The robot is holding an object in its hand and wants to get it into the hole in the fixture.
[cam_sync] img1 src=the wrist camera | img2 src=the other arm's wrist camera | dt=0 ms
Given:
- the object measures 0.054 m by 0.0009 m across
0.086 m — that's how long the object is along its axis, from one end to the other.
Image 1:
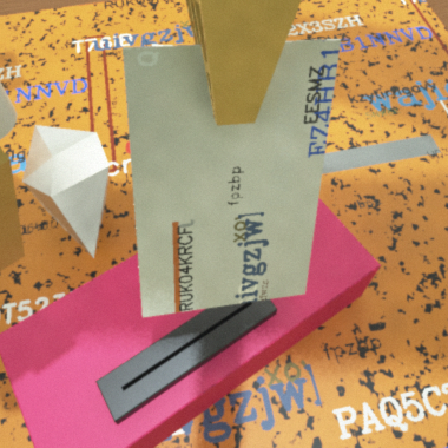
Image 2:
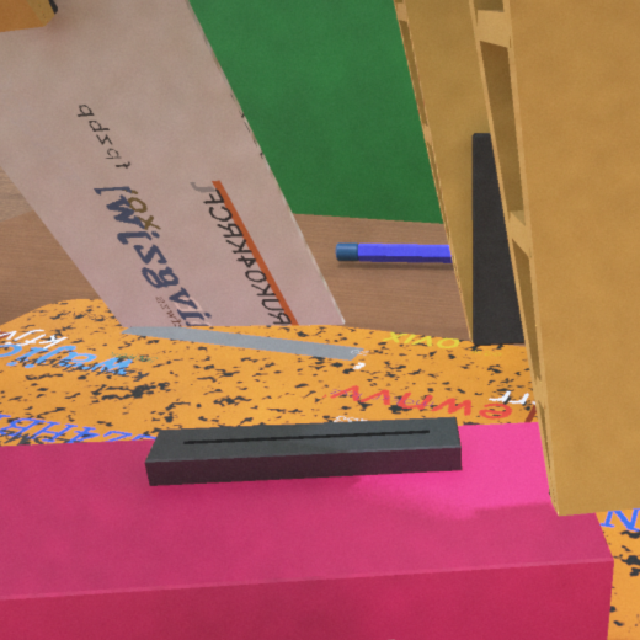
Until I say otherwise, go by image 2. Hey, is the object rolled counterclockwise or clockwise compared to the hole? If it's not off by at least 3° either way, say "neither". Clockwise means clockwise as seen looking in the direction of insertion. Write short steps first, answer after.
Across its lower end, its midline runs from x=129, y=326 to x=338, y=324
Matched to the hole, that would run from x=117, y=357 to x=344, y=292
So it's rolled about 21° clockwise
=> Clockwise
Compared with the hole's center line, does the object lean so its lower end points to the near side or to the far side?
Far side
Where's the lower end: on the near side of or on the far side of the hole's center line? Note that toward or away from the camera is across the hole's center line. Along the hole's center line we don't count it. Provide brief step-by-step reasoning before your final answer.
Image 2: lower end at x=230, y=325, hole at x=308, y=437
Image 1: lower end at x=226, y=304, hole at x=189, y=343
Let g be the gap along the axis, d the offset away from image 2's camera, and s the offset to the right in image 2
s ≈ -13.4 mm
In image 2 it looks 25.3 mm out along the axis: 0.89 g + 0.45 d + 0.02 s = 25.3
In image 1 it looks 8.3 mm out along the axis: 0.26 g - 0.87 d - 0.43 s = 8.3
Solving: g = 26.2 mm, d = 4.9 mm
=> Far side
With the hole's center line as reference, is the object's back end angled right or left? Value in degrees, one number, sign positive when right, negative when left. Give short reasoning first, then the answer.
Lower end at x=230, y=325
50 mm back along its center line: x=95, y=111
If it were straight, that would be at x=191, y=68
The difference has a component of 95.7 px left
At about 6.0 px/mm, that's 95.7 / 6.0 = 16.0 mm
Its back end leans asin(16.0 / 50) = 19° that way, so its lower end points right
=> -19
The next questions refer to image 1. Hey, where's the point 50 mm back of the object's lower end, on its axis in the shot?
x=231, y=171
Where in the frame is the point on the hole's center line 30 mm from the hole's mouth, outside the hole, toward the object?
x=183, y=318
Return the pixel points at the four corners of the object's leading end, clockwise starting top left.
x=146, y=315, x=300, y=293, x=301, y=294, x=147, y=317
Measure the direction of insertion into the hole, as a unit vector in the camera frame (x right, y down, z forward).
[0.02, 0.59, 0.81]
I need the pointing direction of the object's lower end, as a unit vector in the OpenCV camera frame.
[-0.02, 0.88, 0.47]
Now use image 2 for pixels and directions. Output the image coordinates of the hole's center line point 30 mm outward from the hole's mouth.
x=294, y=310
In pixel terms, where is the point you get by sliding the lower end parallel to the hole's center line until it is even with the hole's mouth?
x=246, y=434
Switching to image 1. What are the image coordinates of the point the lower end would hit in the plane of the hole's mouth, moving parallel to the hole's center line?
x=226, y=328
